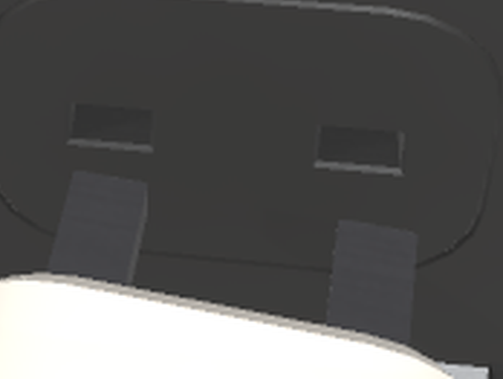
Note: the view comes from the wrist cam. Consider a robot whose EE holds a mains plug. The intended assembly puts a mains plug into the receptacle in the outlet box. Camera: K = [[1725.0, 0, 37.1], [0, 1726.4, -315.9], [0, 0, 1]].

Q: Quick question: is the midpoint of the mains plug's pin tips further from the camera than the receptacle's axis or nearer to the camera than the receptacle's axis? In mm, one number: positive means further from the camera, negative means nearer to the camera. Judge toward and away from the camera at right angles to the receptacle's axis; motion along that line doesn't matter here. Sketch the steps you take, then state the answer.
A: Tip at (242, 211), receptacle at (234, 138)
Gap along the axis ≈ 9.5 mm
Pushed straight in, it lands at (245, 120)
Its miss has a component of 18.9 px nearer to the camera
Scale that way ≈ 7.43 px/mm
Offset = 18.9 / 7.43 = 2.5 mm
Final answer: -2.5

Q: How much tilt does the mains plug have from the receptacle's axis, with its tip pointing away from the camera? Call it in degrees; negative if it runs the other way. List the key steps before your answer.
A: If it were straight, the mains plug would be seen about 53° from end-on
It's seen about 54° from end-on
Its tail end leans 54 - 53 = 1° further from the camera, so its tip points nearer to the camera
Final answer: -1

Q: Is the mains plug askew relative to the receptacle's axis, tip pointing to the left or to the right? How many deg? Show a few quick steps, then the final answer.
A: Tip at (242, 211)
10 mm back along its center line: (223, 316)
If it were straight, that would be at (237, 318)
The difference has a component of 13.9 px to the left
At about 12.88 px/mm, that's 13.9 / 12.88 = 1.1 mm
Its tail end leans asin(1.1 / 10) = 6° that way, so its tip points to the right
Final answer: 6 deg right

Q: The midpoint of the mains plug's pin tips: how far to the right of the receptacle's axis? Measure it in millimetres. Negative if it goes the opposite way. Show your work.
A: Tip at (242, 211), receptacle at (234, 138)
Gap along the axis ≈ 9.5 mm
Pushed straight in, it lands at (245, 120)
Its miss has a component of 10.6 px to the right
Scale that way ≈ 11.49 px/mm
Offset = 10.6 / 11.49 = 0.9 mm
Final answer: 0.9
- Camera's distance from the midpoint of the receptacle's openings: 15.8 cm
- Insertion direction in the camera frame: [0.13, -0.59, 0.79]
